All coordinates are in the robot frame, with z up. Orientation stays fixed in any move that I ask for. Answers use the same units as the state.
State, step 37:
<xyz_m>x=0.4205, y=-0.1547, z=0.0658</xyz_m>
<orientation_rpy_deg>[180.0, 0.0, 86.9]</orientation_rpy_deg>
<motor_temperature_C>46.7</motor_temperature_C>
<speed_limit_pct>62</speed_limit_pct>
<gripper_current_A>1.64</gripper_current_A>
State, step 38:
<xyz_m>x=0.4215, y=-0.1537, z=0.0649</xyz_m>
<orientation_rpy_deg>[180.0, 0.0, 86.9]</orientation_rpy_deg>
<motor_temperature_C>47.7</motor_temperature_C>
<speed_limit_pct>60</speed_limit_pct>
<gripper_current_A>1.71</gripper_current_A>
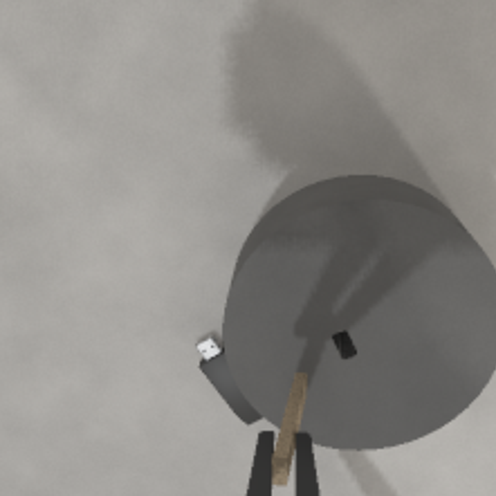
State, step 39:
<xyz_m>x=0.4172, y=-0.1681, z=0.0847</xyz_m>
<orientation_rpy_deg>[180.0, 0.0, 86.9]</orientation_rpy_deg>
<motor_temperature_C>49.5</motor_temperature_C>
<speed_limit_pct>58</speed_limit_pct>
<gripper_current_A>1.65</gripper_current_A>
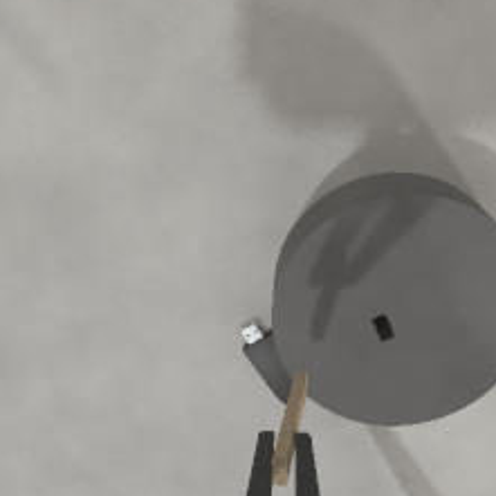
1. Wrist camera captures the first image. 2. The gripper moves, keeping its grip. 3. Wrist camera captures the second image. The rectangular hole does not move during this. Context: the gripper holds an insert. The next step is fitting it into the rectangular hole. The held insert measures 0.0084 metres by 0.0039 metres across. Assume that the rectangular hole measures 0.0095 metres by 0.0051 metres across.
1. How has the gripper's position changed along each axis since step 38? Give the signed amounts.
x=-0.0043, y=-0.0144, z=0.0198

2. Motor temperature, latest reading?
49.5 C

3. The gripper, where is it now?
x=0.4172, y=-0.1681, z=0.0847

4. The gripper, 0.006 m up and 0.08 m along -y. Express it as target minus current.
x=0.0000, y=-0.0800, z=0.0060
